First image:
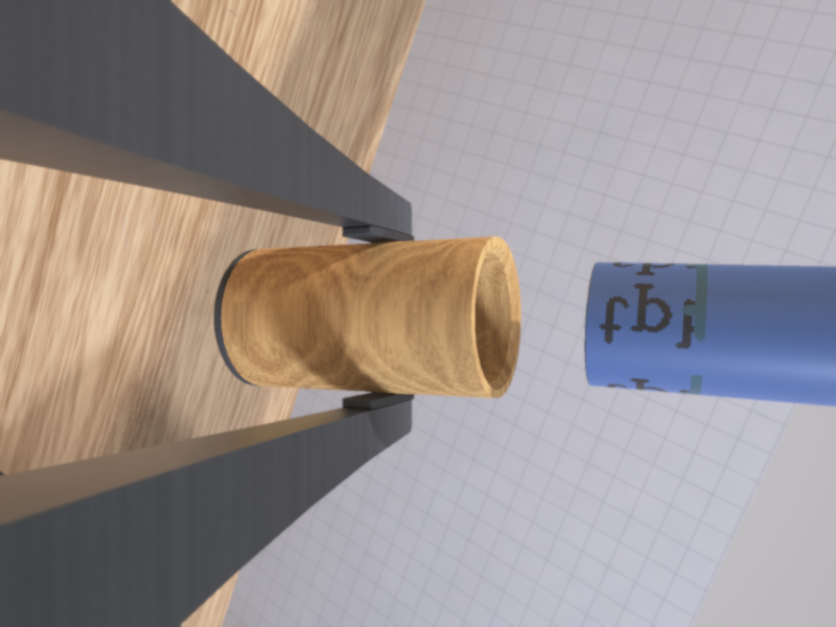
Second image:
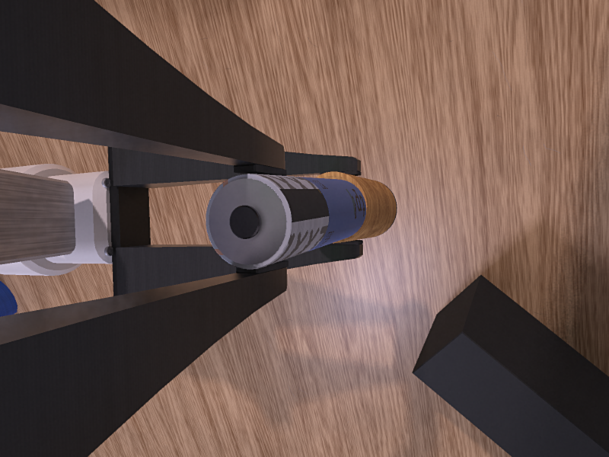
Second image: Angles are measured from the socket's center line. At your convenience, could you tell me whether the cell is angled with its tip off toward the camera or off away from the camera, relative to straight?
Away

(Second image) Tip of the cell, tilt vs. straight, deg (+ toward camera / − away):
-3°

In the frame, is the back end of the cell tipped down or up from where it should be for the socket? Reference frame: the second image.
down

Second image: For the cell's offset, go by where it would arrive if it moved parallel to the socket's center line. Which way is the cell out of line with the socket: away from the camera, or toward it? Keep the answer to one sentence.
It is out of line toward the camera.

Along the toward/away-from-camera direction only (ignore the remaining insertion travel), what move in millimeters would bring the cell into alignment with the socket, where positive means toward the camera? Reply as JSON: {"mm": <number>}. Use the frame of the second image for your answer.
{"mm": -7.0}

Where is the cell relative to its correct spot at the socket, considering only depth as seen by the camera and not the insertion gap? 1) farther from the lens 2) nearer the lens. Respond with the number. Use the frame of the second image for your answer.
2

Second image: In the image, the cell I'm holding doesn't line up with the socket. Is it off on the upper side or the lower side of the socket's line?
lower

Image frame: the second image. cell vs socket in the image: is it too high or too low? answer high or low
low
